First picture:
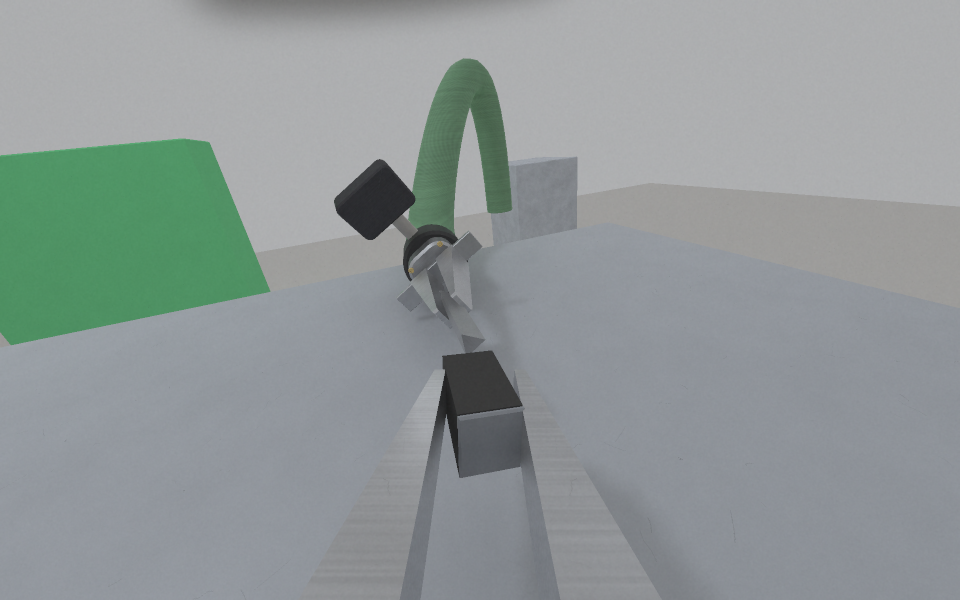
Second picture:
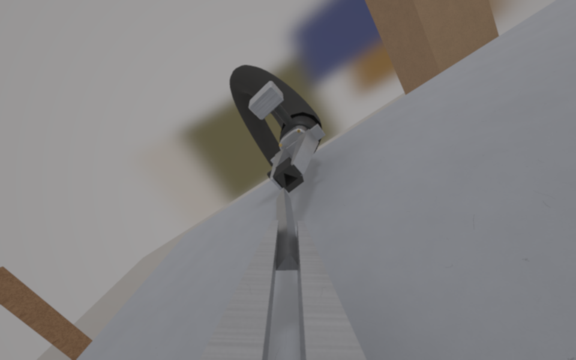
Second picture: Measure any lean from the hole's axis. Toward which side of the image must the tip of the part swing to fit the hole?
Right

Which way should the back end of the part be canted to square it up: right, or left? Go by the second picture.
It should be canted left.

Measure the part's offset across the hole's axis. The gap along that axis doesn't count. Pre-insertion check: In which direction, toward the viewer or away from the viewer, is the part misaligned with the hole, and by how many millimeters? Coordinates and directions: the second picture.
Away from the viewer, 4.1 mm

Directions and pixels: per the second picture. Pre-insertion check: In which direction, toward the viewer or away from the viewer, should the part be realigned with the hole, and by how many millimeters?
Toward the viewer, 4.1 mm

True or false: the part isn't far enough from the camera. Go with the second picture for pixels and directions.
False

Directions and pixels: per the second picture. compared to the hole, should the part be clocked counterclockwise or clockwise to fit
counterclockwise

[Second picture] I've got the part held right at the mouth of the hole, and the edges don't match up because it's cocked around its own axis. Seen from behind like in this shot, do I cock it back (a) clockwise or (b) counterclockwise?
b

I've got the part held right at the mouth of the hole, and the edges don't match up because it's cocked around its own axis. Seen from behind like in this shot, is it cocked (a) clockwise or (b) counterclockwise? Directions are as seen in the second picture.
a

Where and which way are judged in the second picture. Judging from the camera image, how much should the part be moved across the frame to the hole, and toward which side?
5.9 mm toward the right
